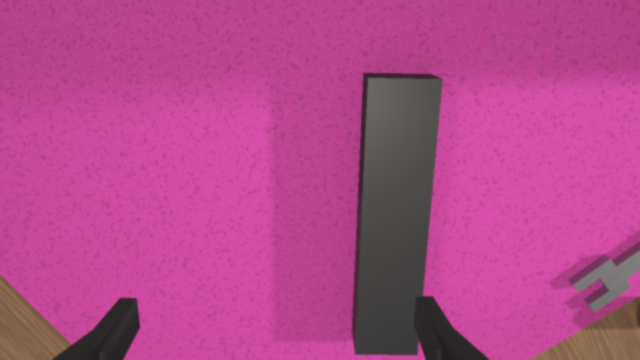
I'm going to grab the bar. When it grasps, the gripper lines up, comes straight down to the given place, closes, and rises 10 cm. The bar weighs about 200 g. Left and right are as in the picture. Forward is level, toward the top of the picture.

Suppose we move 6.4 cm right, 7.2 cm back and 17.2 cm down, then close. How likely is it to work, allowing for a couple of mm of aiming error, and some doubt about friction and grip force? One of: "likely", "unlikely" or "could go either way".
likely

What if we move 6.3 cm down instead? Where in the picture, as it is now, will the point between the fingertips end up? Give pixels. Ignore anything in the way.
(285, 233)
